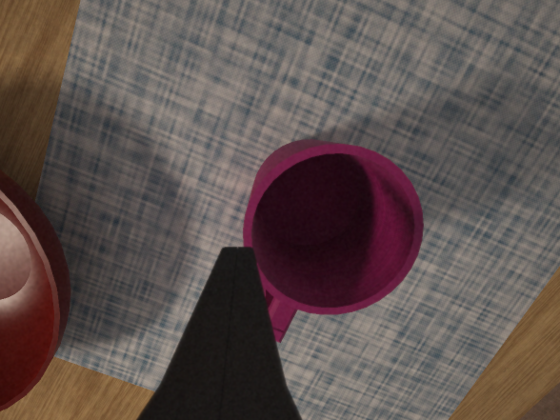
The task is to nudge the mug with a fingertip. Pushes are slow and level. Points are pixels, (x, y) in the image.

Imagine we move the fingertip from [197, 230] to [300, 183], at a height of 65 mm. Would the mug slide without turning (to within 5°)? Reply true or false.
false
